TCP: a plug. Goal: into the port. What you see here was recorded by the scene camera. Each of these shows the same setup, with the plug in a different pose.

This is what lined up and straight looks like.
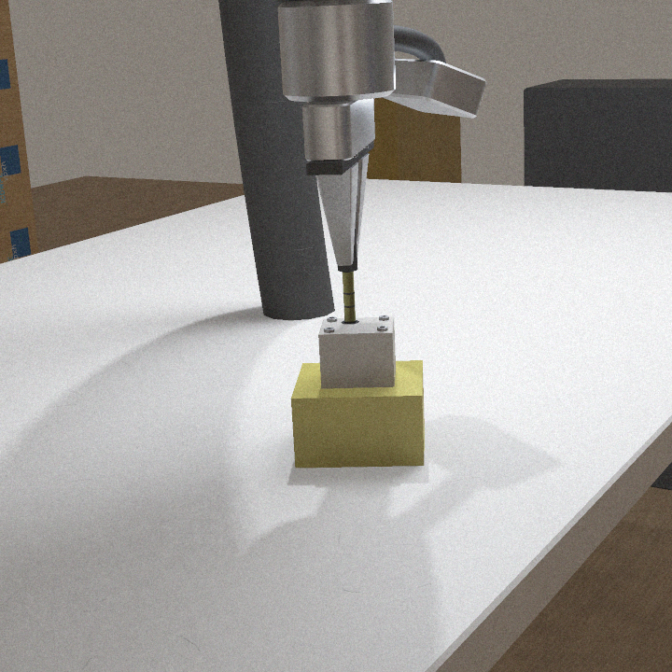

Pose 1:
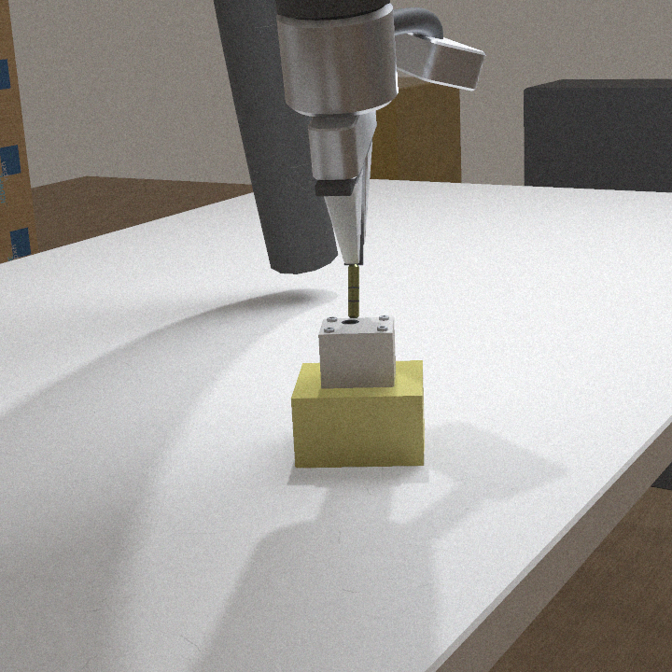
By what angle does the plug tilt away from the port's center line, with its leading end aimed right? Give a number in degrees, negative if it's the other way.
-3
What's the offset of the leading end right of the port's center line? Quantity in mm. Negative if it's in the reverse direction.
2
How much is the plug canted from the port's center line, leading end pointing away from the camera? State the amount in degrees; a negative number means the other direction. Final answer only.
-18
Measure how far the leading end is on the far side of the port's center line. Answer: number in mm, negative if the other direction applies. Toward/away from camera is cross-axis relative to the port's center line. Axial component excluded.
5
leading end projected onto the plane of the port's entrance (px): [353, 319]
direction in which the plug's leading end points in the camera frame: [0.00, 1.00, -0.02]
